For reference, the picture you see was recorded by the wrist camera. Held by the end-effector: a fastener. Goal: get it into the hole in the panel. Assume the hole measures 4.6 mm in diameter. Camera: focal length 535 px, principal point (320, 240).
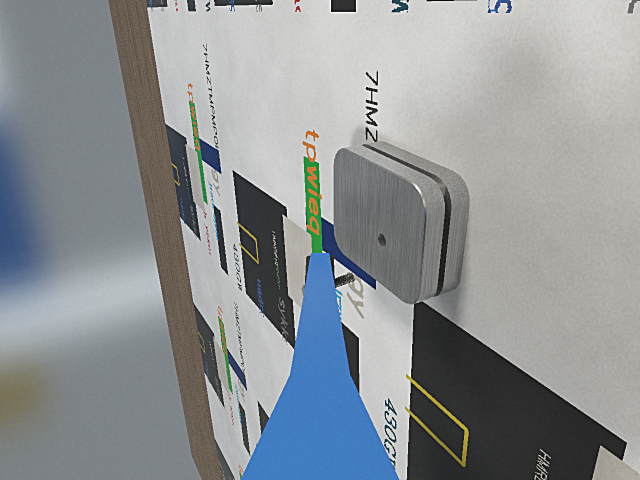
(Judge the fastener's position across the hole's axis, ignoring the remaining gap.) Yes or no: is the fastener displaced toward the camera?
Yes
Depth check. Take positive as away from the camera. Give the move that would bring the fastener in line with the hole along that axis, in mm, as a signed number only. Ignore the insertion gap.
+6
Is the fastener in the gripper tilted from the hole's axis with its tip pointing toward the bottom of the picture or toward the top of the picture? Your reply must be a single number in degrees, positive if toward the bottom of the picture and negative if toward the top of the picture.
-3
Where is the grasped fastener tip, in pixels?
(352, 276)
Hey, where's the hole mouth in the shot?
(382, 240)
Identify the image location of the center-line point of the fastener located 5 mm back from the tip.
(338, 282)
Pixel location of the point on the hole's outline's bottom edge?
(383, 246)
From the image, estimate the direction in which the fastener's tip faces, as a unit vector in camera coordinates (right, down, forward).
[0.88, -0.29, 0.38]
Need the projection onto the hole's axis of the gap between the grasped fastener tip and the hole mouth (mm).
18 mm
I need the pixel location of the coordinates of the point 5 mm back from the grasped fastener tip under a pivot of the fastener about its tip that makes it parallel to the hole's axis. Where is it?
(338, 281)
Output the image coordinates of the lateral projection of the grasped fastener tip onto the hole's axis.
(336, 252)
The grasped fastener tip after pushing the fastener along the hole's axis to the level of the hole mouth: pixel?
(399, 262)
